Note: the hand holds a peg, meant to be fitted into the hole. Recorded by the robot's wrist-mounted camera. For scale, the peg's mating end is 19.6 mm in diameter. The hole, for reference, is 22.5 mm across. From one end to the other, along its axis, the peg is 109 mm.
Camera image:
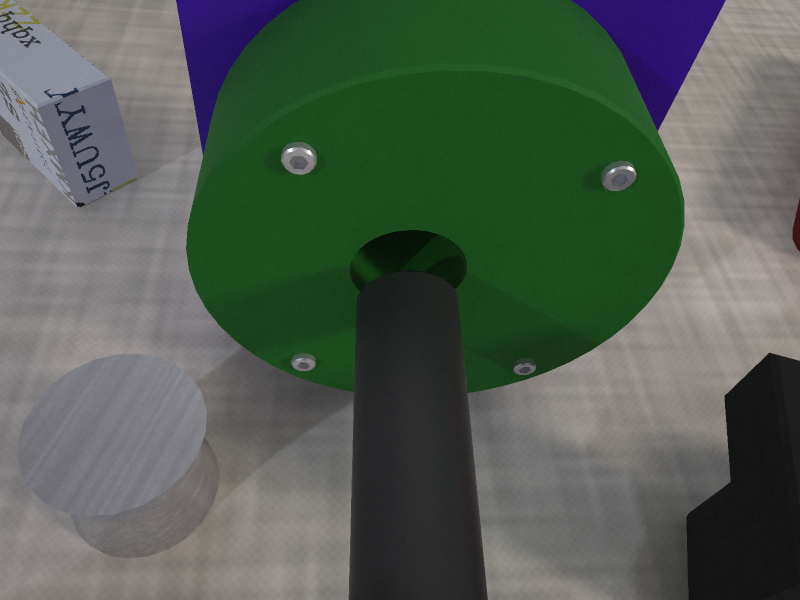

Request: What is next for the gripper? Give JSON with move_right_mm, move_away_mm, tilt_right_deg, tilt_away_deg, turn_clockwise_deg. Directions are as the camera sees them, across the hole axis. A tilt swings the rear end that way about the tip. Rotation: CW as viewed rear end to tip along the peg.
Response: {"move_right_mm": 0.6, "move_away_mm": -3.8, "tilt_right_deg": 1, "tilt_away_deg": 0, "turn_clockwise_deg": 0}
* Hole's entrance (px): [408, 270]
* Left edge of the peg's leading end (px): [367, 298]
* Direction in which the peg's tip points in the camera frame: [-0.02, -0.79, 0.61]
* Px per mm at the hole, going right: 5.2
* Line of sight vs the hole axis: 50°
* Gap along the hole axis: 3.1 mm
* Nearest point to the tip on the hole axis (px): [409, 283]
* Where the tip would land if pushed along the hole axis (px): [406, 283]
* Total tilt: 1°
